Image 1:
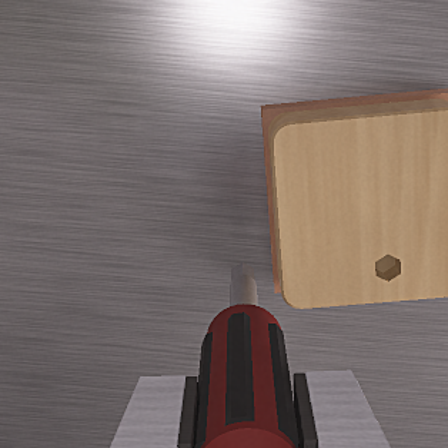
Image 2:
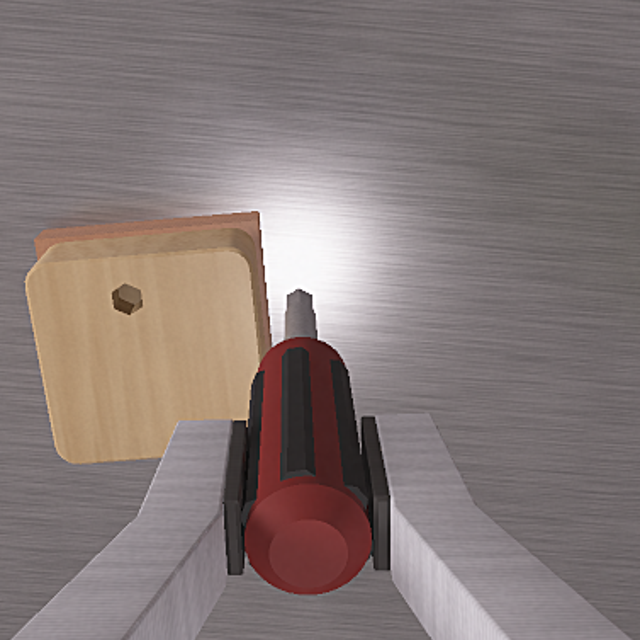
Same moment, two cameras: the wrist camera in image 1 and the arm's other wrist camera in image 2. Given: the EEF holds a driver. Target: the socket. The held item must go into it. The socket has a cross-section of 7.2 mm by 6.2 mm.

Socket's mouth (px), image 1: x=388, y=268
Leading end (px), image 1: x=242, y=274
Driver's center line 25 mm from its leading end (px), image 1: x=243, y=309
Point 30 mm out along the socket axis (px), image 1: x=411, y=309
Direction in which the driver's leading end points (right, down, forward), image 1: [0.01, -0.36, 0.93]
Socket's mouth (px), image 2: x=127, y=299
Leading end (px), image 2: x=299, y=301
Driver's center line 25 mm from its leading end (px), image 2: x=300, y=343
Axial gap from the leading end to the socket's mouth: 3 mm
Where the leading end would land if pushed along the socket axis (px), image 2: x=299, y=296
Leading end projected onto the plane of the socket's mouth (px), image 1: x=242, y=270

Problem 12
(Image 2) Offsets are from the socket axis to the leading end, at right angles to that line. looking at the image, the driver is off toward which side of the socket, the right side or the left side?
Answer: the right side

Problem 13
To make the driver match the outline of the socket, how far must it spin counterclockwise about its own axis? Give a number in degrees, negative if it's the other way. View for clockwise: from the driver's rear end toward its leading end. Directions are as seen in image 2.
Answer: 3

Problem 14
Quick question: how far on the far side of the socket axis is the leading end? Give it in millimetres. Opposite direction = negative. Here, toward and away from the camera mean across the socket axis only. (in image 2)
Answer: -9

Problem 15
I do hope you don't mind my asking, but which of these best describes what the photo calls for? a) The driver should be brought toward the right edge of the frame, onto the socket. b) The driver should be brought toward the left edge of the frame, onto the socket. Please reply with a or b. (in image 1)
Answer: a
